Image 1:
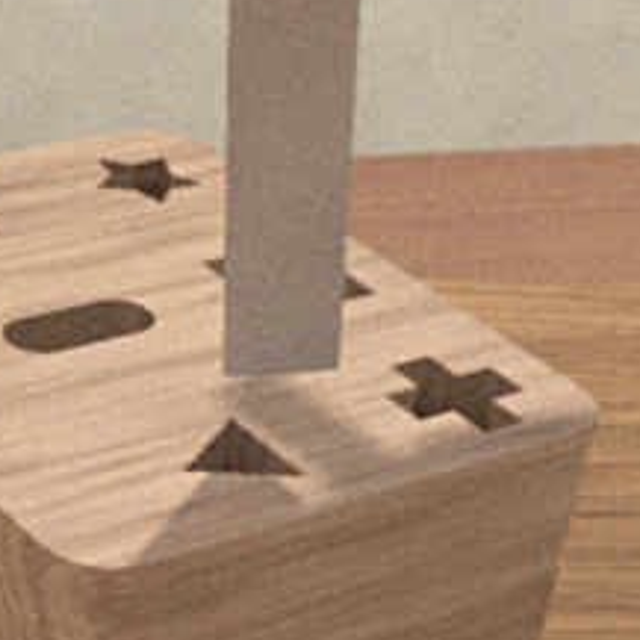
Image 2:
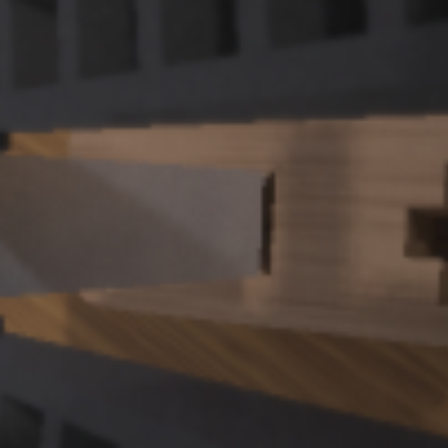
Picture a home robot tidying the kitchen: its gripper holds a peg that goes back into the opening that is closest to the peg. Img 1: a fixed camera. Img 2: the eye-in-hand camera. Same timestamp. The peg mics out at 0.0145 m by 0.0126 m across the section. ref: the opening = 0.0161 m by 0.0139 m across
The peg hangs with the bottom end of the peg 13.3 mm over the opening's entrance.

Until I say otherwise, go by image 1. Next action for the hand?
Swing the peg's back end 6 degrees right and 9 degrees away from the camera, pivoting on its tip. Move the peg 3 mm left and 2 mm towards the camera. Then slide it straight in.
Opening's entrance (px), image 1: [240, 453]
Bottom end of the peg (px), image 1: [276, 358]
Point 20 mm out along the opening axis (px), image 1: [262, 315]
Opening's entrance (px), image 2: [246, 222]
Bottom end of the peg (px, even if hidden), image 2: [241, 222]
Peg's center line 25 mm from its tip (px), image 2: [155, 222]
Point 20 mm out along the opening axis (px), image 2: [207, 217]
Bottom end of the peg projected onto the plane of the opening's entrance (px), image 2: [264, 225]
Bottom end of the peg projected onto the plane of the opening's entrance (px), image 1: [261, 449]

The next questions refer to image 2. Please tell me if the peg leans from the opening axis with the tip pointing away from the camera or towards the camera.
Towards

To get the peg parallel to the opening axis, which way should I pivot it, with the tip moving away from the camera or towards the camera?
Away

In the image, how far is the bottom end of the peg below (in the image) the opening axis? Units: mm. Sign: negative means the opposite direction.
0
